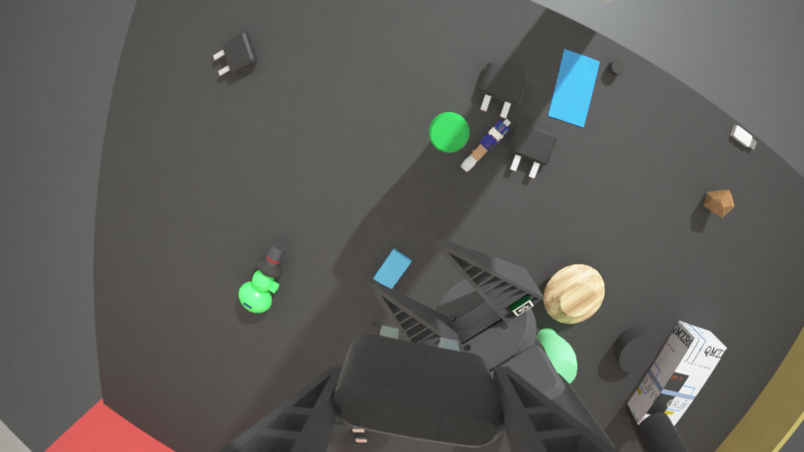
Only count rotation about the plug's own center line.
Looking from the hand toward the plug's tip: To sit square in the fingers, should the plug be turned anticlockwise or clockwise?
anticlockwise
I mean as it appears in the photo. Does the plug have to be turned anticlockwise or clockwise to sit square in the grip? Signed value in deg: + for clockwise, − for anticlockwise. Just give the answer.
-13
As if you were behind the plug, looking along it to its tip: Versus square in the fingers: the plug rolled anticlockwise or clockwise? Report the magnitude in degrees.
clockwise, 13°
